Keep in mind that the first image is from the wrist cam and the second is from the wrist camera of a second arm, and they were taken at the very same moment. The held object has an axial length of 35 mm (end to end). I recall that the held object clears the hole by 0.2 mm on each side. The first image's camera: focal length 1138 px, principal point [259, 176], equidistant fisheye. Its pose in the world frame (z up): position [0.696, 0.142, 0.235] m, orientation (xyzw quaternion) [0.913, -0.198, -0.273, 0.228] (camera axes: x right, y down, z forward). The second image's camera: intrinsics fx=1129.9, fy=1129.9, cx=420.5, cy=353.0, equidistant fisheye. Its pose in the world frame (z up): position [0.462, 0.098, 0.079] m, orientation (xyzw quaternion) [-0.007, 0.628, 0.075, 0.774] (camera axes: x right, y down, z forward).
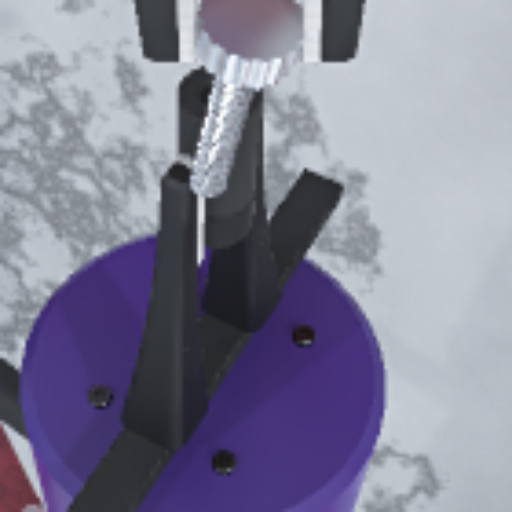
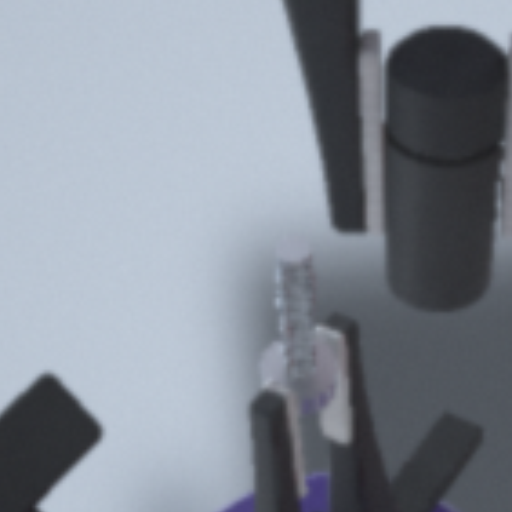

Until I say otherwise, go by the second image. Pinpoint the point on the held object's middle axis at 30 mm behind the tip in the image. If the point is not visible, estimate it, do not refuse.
[299, 365]
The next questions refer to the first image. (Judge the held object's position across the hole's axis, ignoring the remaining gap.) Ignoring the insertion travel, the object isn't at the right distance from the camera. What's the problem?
It's too close to the camera.
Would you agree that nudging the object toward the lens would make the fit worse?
Yes
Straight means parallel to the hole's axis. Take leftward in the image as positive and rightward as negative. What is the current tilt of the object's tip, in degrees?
7°
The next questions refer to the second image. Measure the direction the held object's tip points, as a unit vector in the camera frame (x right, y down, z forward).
[0.07, -0.51, -0.86]
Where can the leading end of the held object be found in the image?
[293, 248]
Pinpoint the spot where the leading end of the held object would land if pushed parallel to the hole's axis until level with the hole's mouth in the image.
[291, 222]
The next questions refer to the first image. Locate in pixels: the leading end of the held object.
[207, 182]
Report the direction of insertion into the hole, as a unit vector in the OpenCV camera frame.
[-0.05, 0.62, 0.78]
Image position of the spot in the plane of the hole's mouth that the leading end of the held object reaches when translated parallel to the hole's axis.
[207, 202]
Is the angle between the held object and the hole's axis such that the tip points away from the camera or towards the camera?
Away
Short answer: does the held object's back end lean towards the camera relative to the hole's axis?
Yes
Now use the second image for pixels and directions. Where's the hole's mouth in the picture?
[438, 276]
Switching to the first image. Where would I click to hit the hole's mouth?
[219, 92]
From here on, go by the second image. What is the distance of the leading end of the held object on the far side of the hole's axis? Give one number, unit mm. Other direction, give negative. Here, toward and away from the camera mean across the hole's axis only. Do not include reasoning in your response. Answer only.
10.2
